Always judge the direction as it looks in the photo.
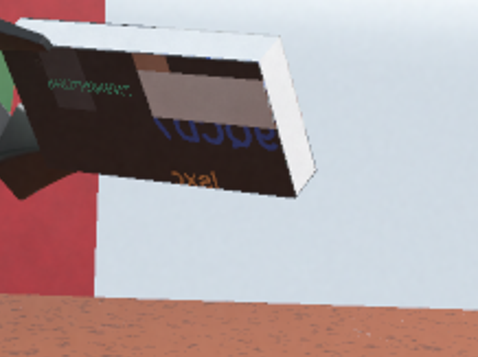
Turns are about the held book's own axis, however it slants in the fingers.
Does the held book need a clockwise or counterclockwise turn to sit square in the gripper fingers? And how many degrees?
counterclockwise, 18.6°
